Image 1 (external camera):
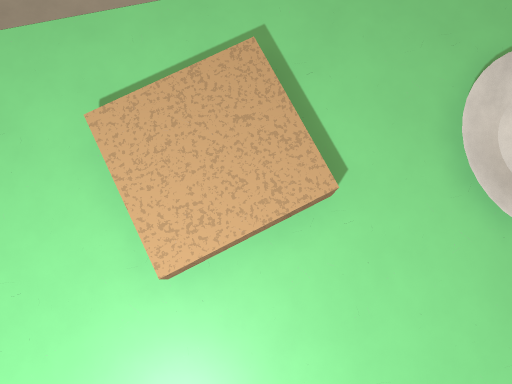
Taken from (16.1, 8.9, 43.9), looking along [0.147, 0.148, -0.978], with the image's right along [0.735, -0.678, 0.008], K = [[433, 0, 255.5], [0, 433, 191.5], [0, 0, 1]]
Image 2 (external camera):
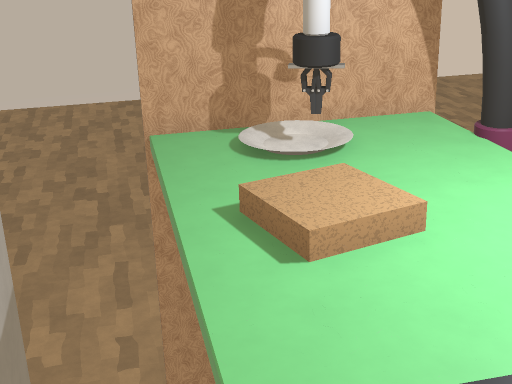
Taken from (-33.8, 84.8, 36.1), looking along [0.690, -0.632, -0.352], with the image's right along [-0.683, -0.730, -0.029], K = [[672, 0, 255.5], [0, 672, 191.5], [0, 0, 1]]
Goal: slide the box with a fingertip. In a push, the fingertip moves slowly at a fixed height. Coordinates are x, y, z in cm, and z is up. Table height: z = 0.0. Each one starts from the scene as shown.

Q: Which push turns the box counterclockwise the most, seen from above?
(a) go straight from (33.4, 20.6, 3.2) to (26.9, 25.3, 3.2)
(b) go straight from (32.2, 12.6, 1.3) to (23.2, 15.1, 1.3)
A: (a)

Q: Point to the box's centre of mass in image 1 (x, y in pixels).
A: (211, 156)
